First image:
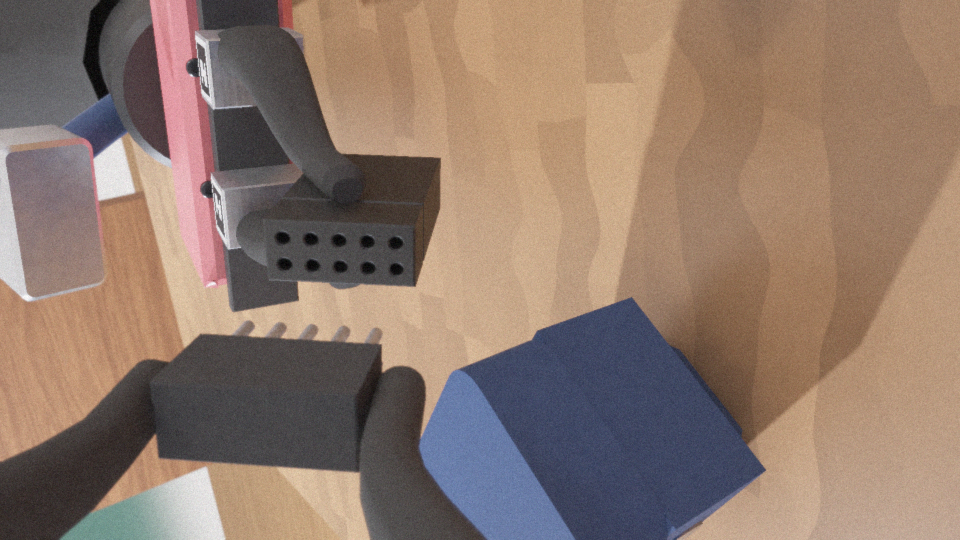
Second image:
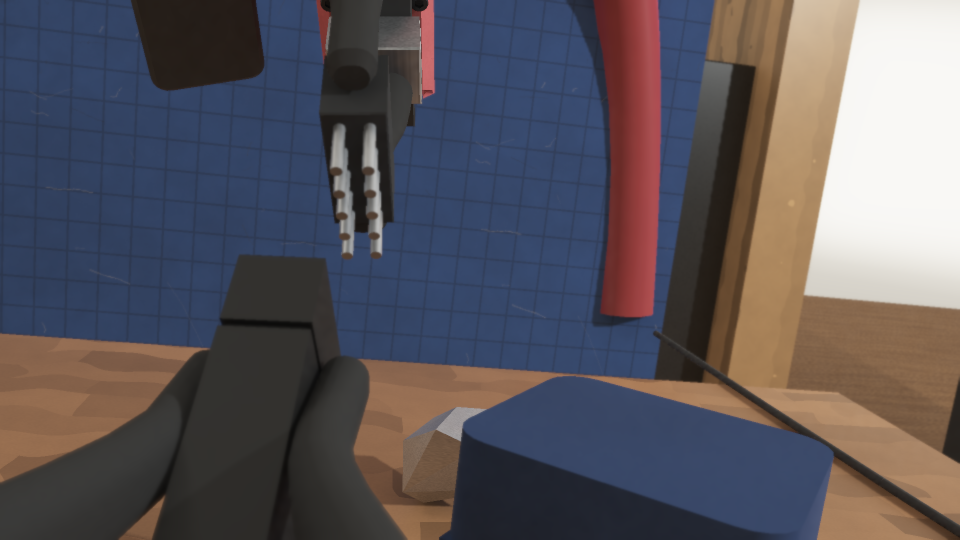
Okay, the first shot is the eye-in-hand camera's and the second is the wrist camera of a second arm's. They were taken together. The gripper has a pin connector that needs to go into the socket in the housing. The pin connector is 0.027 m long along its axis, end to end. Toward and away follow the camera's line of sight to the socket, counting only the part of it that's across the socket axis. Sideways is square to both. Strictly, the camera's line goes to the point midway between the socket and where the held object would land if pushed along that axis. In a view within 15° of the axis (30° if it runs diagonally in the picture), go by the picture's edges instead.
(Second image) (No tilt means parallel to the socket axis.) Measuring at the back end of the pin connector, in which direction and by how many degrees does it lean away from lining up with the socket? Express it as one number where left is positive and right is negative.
+6°
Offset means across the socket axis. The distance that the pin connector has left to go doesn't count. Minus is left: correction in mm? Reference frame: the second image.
-6 mm
